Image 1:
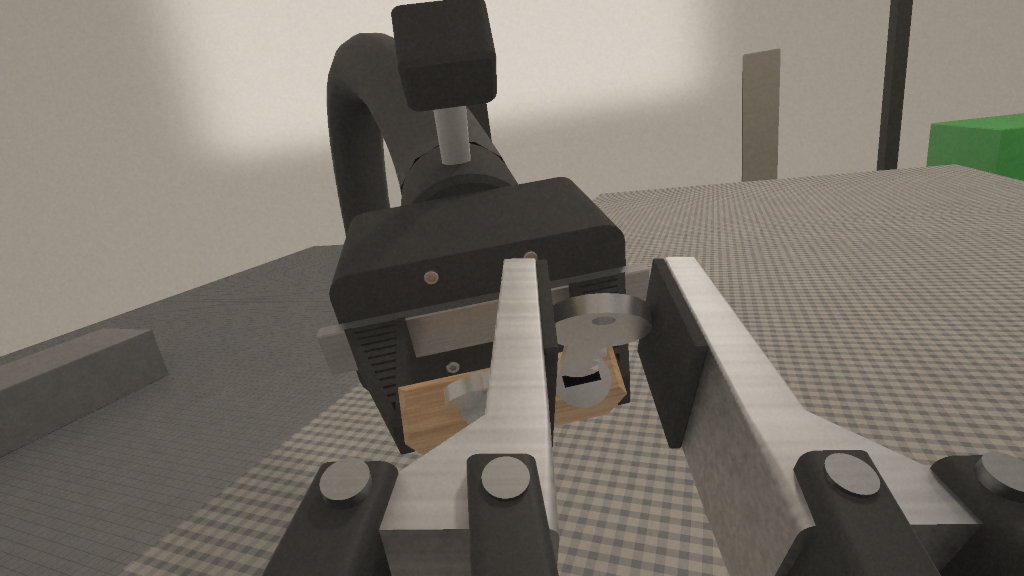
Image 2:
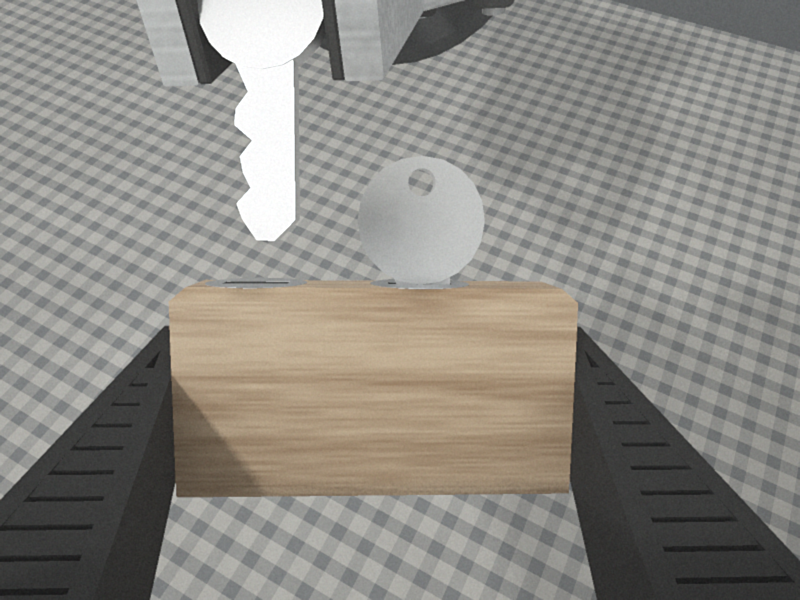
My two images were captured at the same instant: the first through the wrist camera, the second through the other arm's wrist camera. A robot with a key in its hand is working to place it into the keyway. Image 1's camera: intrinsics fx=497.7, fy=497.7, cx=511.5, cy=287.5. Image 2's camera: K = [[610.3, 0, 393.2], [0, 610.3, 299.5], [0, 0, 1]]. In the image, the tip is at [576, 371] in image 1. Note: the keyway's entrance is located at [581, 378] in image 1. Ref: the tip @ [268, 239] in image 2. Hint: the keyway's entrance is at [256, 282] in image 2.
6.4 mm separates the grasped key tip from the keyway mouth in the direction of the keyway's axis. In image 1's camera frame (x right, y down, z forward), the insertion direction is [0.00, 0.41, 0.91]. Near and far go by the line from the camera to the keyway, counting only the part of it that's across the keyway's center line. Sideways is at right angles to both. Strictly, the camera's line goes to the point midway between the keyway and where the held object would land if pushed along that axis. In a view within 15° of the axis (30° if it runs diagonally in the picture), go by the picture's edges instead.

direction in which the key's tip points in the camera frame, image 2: [-0.01, 0.99, 0.14]
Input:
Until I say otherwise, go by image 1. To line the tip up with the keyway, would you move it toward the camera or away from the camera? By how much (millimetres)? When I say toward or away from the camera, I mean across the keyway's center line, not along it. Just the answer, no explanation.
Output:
away, 1 mm
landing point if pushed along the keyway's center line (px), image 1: [573, 378]
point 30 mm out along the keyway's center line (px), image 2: [252, 73]
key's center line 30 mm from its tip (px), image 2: [265, 26]
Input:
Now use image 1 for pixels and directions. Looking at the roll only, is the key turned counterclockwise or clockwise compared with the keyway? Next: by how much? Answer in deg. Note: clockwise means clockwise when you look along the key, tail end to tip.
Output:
clockwise, 12°
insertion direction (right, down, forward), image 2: [-0.01, 0.99, 0.13]
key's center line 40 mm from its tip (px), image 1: [603, 308]
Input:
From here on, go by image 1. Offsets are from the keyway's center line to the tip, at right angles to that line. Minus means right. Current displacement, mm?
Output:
2 mm
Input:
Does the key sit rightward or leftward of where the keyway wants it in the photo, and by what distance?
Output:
Leftward, 2 mm
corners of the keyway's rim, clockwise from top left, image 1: [561, 376], [597, 368], [601, 379], [565, 388]
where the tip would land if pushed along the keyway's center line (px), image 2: [269, 283]
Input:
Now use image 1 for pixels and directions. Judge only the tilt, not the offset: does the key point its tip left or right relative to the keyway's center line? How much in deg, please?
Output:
0°
